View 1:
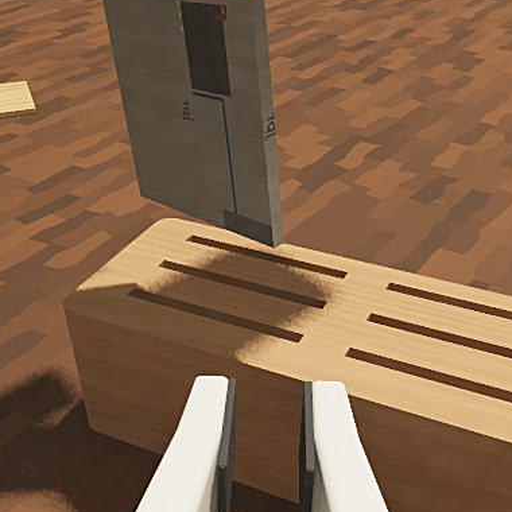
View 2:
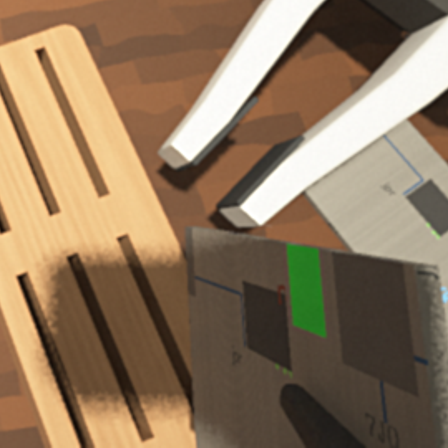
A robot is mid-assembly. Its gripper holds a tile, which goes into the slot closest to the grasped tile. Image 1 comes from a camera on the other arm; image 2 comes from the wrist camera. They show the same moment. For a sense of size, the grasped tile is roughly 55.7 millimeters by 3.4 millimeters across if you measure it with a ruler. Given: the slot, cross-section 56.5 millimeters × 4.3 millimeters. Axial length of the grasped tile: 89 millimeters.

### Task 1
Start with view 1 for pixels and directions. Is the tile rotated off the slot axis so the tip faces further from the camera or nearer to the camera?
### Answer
Nearer
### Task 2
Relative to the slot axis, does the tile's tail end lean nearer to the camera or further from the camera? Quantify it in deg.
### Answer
Further, 5 degrees
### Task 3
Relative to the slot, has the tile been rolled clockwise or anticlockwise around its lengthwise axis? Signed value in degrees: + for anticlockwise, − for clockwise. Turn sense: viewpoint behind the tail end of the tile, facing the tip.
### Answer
-22
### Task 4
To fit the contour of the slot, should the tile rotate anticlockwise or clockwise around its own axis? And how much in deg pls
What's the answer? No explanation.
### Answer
Anticlockwise, 22 degrees
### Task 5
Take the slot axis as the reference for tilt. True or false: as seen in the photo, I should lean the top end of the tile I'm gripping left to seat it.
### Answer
False
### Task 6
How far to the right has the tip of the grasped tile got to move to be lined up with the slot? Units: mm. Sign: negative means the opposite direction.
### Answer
-0.1
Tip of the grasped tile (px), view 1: (206, 218)
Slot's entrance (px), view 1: (212, 314)
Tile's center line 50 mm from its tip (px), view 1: (176, 11)
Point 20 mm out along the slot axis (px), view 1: (208, 254)
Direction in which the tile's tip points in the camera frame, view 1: [0.08, 0.82, 0.57]
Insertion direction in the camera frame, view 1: [0.00, 0.77, 0.64]
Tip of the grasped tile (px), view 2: (196, 332)
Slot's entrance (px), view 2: (160, 322)
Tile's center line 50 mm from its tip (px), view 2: (295, 391)
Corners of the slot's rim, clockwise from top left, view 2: (115, 237), (127, 233), (208, 415), (195, 420)
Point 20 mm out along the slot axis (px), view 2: (182, 328)
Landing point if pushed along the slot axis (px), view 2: (159, 322)
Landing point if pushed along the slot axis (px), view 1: (212, 313)
